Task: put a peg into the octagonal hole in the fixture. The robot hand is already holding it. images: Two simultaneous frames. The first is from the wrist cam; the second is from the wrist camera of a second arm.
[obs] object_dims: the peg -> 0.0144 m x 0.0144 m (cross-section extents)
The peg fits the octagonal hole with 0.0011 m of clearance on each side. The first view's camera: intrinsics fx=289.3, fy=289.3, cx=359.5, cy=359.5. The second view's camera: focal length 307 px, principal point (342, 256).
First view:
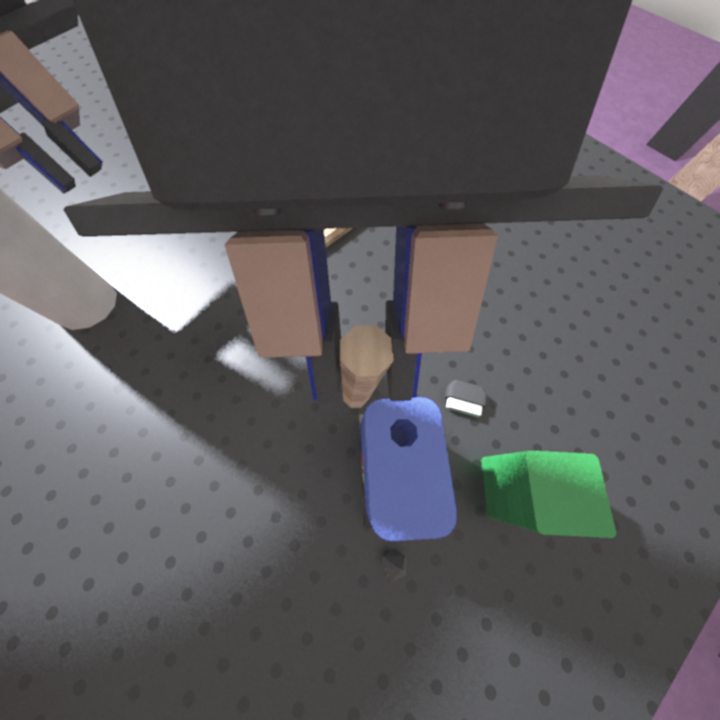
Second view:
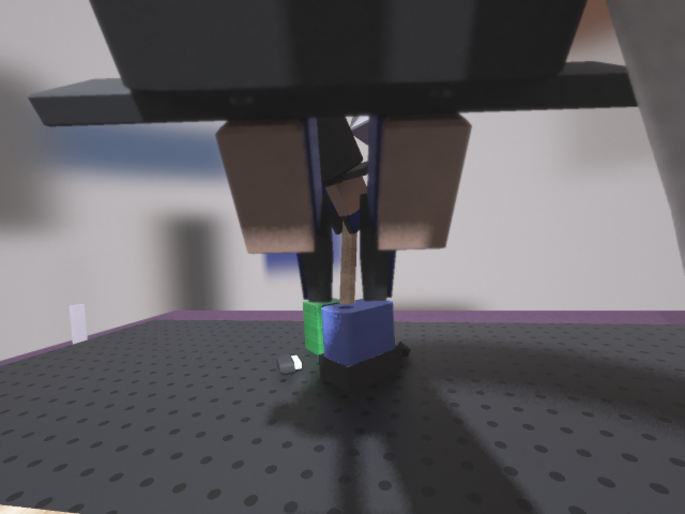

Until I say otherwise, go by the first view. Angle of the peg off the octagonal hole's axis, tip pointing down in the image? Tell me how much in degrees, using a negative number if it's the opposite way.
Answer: -8
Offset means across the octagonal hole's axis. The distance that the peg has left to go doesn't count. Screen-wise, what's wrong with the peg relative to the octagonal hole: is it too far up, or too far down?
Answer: It's too far up on the screen.
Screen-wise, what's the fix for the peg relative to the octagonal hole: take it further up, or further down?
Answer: Take it further down on the screen.
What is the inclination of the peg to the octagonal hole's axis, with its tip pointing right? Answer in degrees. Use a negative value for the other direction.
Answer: -1
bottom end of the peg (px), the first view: (355, 395)
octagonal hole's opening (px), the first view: (403, 432)
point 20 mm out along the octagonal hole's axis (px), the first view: (410, 427)
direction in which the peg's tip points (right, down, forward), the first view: [-0.05, 0.25, 0.97]
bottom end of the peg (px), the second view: (347, 303)
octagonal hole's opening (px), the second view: (346, 307)
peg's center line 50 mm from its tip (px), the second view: (349, 251)
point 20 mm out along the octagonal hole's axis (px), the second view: (345, 289)
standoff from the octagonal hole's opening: 11.7 mm
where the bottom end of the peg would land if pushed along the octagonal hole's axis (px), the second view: (347, 315)
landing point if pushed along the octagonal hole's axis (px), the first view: (355, 399)
